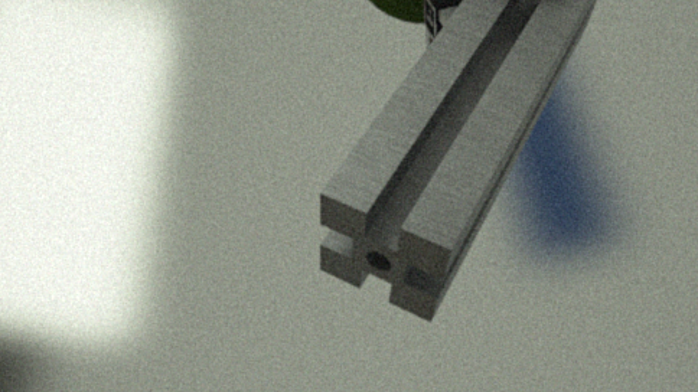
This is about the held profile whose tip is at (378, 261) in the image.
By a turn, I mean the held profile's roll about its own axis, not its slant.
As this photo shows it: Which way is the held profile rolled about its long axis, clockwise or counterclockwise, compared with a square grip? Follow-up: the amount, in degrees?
10 degrees clockwise
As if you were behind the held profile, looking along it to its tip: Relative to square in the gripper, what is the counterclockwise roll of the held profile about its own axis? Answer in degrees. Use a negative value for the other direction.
10
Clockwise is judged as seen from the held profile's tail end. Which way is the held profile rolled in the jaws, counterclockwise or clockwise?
Counterclockwise
